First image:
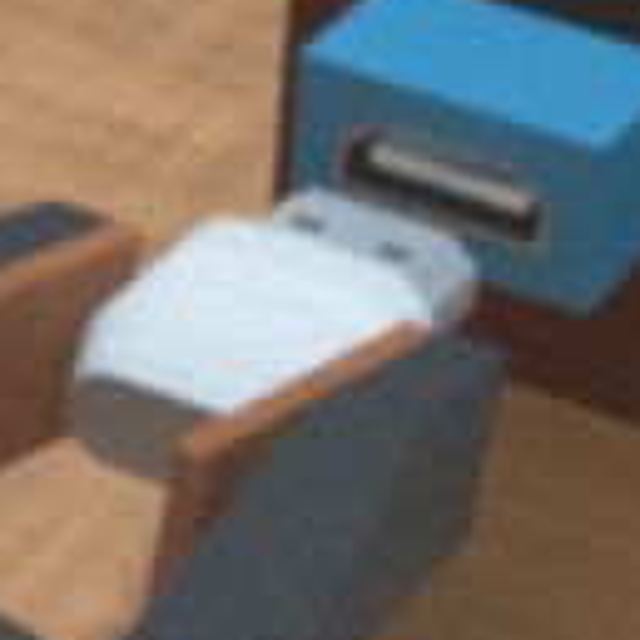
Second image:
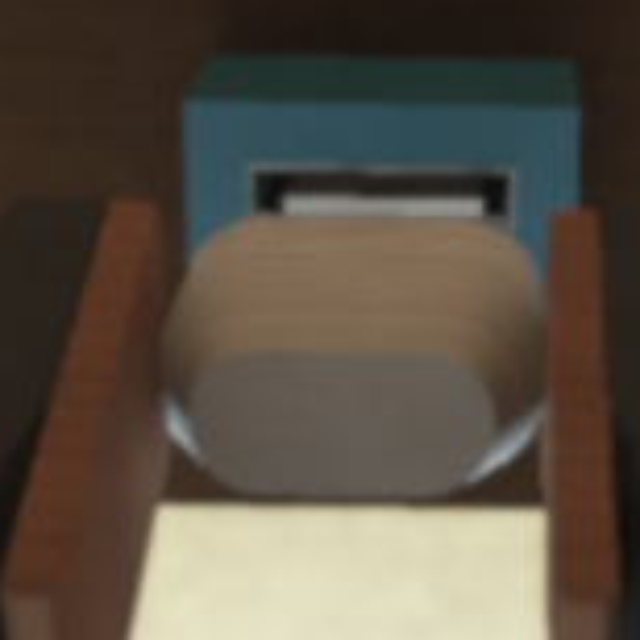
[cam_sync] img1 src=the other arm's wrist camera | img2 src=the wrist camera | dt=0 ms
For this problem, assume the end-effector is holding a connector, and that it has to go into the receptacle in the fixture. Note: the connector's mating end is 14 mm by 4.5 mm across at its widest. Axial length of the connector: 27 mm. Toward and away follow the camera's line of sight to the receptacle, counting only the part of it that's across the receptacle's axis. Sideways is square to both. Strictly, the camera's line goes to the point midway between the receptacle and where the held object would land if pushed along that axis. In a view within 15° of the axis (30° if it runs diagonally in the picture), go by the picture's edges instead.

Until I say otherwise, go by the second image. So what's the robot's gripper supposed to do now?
It's lined up and straight, so guide it straight in.
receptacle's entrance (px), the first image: (442, 183)
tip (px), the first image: (379, 240)
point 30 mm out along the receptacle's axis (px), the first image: (211, 393)
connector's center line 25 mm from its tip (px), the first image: (180, 422)
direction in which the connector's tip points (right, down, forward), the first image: [0.40, -0.34, 0.85]
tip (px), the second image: (374, 254)
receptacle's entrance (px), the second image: (382, 214)
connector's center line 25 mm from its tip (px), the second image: (345, 408)
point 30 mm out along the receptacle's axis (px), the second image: (350, 381)
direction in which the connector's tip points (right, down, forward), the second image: [-0.02, -0.37, 0.93]
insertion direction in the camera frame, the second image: [-0.02, -0.37, 0.93]
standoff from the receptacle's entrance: 8.6 mm
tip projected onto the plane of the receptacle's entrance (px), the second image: (382, 213)
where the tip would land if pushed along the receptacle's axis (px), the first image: (442, 183)
